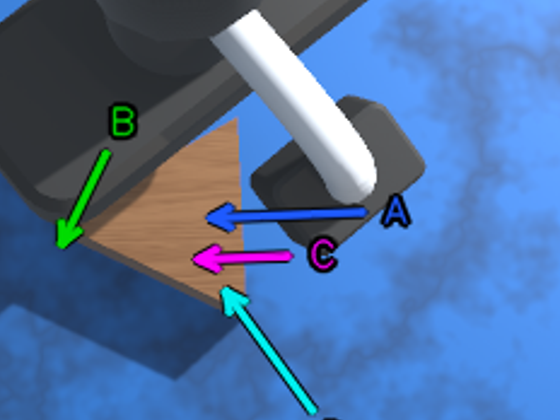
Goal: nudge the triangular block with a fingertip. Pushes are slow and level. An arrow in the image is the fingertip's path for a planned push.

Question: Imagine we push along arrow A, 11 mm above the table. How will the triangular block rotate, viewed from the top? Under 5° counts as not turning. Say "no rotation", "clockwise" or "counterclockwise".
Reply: no rotation
